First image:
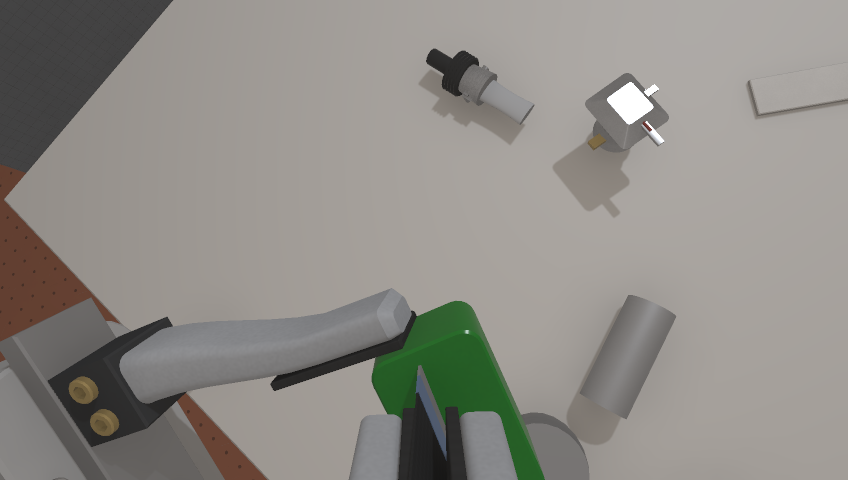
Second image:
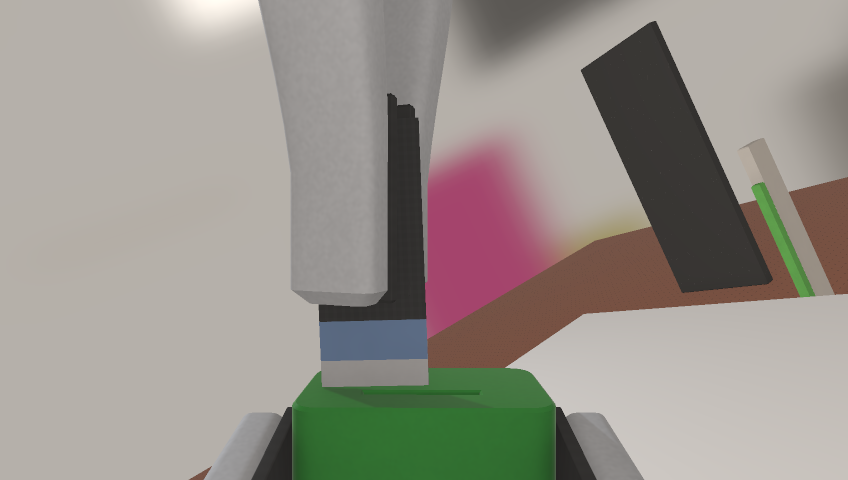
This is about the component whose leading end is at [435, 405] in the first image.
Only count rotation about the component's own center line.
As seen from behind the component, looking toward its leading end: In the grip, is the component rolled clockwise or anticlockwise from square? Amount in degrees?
19.0 deg anticlockwise
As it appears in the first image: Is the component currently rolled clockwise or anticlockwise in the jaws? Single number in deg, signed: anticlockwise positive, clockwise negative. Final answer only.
19.0
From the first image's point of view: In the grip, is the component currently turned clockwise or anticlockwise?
Anticlockwise
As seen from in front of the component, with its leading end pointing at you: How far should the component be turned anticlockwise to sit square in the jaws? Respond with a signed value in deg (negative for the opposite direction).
19.0
